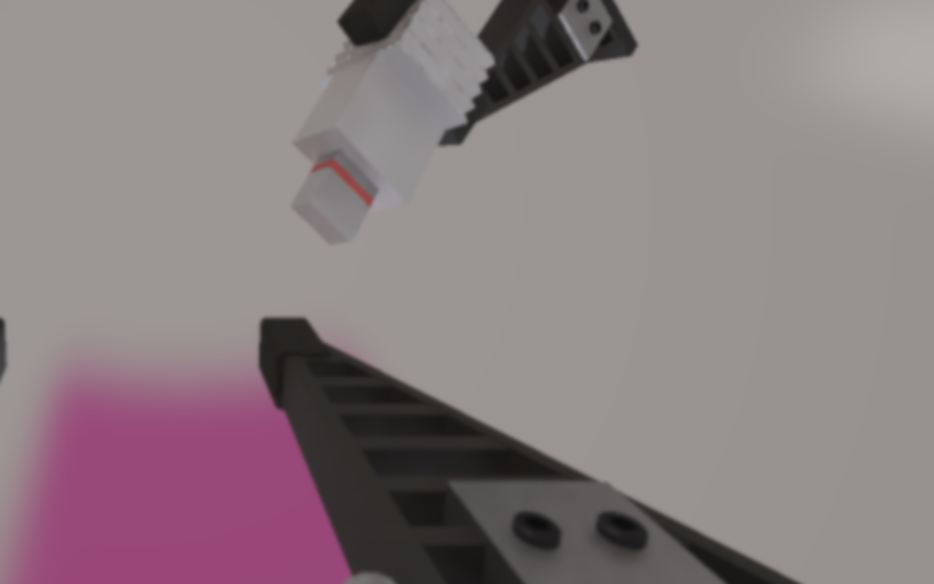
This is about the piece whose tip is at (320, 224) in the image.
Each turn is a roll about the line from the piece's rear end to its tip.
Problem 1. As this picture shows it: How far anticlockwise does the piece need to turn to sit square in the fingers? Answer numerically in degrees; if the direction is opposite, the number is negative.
-7
